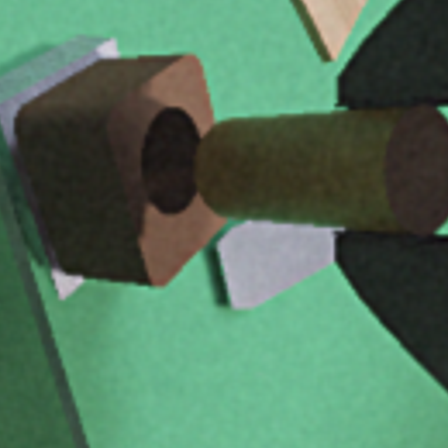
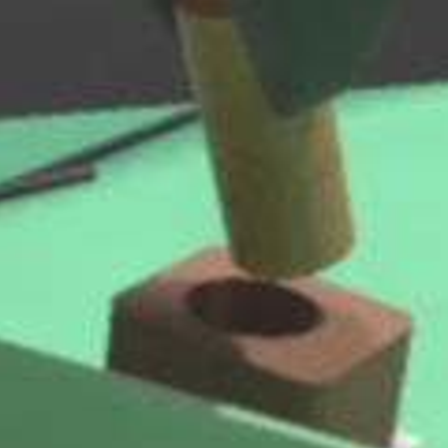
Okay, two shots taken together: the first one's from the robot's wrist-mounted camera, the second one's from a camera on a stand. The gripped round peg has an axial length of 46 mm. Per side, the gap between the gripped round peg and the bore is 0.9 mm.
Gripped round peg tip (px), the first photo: [234, 168]
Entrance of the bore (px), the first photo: [173, 161]
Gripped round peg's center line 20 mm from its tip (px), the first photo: [307, 169]
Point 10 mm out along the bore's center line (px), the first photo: [216, 162]
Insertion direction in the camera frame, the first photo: [-0.85, -0.03, 0.53]
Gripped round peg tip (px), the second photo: [293, 243]
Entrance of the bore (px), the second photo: [254, 307]
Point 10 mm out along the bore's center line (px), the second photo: [261, 250]
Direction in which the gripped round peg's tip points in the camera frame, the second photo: [0.05, 0.77, 0.64]
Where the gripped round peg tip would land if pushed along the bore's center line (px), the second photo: [284, 306]
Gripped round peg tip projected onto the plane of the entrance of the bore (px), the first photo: [187, 167]

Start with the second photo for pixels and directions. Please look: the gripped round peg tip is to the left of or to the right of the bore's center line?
Right

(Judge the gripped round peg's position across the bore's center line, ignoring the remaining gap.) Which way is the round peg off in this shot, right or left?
It's off to the right.

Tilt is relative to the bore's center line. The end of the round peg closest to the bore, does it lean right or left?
It leans right.

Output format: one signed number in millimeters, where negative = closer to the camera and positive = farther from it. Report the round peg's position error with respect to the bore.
1.9

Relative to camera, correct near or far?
Near

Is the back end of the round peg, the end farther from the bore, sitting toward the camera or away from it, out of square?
Toward the camera

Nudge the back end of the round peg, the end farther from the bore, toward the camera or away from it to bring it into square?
Away from it
